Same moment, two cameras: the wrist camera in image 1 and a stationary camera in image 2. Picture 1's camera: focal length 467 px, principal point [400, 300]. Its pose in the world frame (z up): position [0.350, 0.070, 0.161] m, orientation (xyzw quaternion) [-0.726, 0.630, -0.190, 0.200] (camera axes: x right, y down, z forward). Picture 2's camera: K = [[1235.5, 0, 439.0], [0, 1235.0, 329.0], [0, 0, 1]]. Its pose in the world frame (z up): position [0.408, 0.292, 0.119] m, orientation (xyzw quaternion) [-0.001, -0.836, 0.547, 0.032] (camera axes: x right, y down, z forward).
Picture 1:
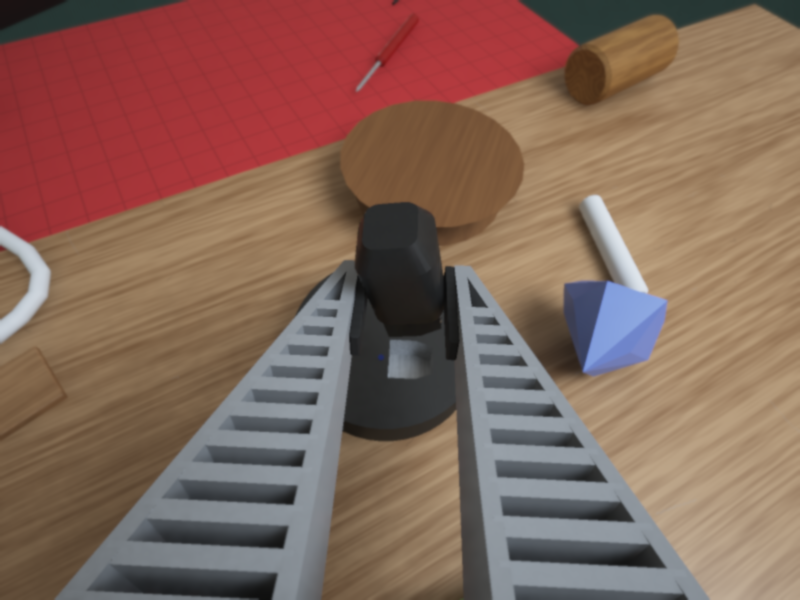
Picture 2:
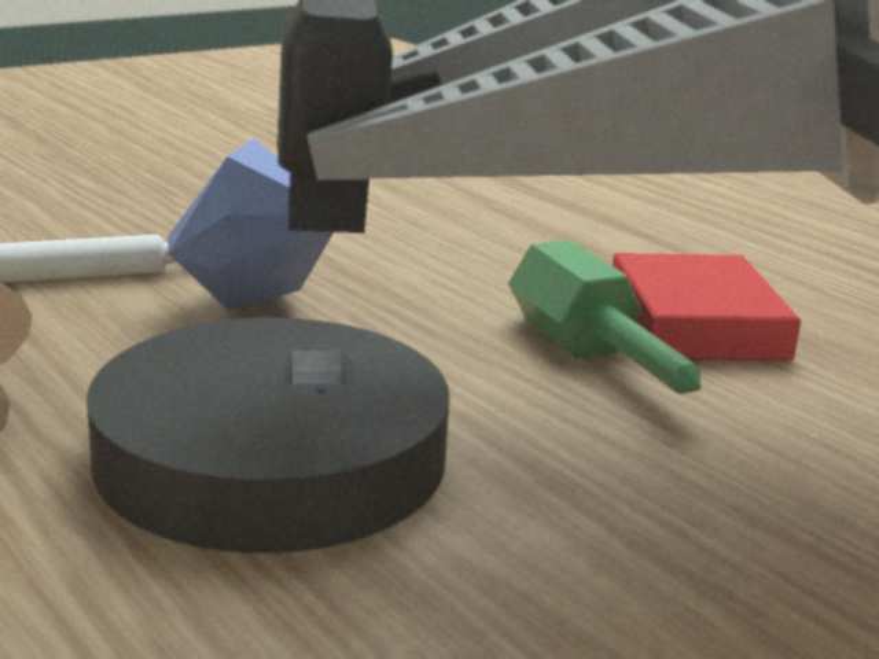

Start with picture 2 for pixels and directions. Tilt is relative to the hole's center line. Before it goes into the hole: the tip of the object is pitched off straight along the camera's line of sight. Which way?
Away from the lens
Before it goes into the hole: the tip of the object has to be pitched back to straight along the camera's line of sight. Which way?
Toward the lens
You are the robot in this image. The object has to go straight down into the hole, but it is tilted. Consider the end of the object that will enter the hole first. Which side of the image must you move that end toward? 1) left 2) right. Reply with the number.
2
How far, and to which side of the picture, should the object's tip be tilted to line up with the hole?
2.5° to the right
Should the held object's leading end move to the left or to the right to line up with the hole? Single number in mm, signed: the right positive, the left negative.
-1
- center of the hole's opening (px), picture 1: [411, 359]
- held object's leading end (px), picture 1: [415, 314]
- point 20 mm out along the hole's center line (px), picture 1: [413, 331]
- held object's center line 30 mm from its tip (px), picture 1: [398, 252]
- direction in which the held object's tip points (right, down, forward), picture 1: [0.16, 0.50, 0.85]
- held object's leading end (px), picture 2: [325, 213]
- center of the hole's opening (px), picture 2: [318, 366]
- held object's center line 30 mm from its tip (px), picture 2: [335, 60]
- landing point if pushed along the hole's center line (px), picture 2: [322, 366]
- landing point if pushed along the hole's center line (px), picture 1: [410, 361]
